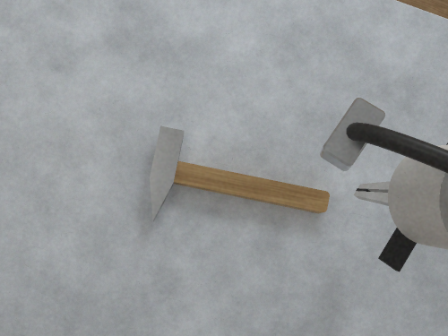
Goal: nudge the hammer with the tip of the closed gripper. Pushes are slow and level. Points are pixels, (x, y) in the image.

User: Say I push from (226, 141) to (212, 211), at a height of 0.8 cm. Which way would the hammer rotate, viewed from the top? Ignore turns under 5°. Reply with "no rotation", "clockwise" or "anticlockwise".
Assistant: clockwise
